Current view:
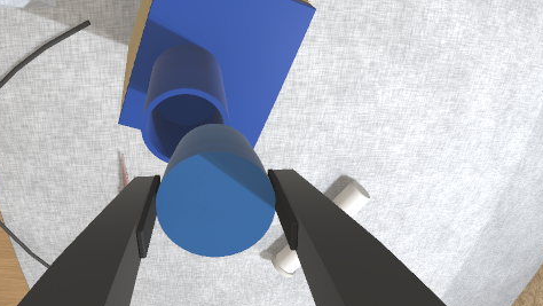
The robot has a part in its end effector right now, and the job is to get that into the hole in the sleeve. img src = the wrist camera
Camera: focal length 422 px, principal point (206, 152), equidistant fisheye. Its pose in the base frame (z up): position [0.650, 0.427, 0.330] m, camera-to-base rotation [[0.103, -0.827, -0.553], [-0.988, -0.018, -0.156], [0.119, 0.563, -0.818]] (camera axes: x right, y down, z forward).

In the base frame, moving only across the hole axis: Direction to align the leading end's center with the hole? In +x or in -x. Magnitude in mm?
-x, 6.0 mm
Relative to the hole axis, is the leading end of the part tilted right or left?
Right
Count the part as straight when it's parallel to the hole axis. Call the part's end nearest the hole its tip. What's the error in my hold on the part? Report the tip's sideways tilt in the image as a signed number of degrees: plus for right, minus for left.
1.9°
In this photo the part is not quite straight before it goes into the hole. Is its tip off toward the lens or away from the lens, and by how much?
Away from the lens, 11.2°
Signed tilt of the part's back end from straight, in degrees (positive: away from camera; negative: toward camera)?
-11.2°
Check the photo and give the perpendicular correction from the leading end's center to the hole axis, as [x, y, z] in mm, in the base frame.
[-6.0, 9.3, -0.7]
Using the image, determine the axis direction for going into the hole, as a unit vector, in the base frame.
[-0.02, -0.09, -1.00]
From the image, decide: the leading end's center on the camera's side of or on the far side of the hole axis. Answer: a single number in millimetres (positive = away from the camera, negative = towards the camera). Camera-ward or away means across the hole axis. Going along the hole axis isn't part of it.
-4.8
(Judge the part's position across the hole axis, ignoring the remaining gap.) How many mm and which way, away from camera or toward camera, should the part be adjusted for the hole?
4.8 mm away from the camera.
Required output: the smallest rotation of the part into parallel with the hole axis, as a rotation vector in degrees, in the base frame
[3, -11, 1]
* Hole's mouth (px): (185, 129)
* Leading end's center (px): (214, 161)
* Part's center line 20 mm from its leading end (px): (215, 188)
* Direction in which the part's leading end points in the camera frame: [0.00, -0.37, 0.93]
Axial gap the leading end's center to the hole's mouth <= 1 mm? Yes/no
No
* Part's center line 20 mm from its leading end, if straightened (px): (217, 199)
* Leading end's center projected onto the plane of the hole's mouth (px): (210, 118)
